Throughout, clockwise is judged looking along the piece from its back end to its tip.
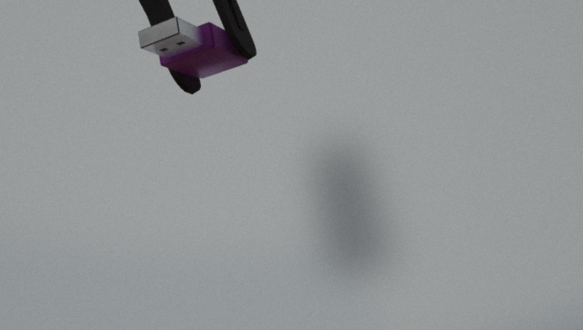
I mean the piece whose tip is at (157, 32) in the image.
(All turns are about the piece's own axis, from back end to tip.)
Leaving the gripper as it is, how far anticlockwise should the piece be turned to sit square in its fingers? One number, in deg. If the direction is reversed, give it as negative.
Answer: -13
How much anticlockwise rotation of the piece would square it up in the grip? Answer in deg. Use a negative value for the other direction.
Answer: -13
